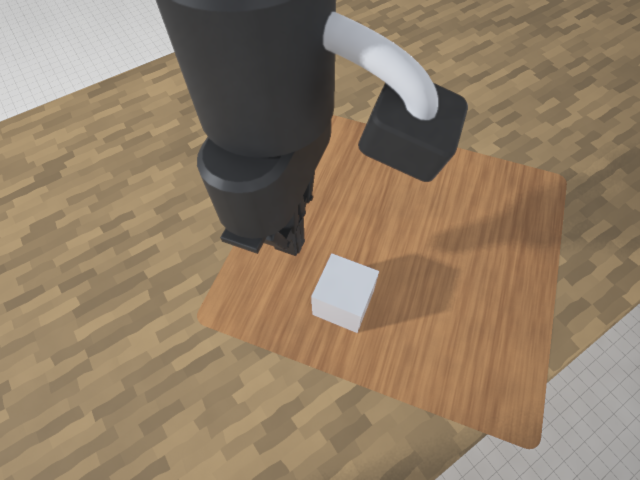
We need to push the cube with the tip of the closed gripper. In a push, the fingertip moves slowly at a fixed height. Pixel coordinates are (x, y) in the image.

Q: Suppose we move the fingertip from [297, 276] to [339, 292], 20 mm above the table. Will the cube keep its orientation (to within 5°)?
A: Yes
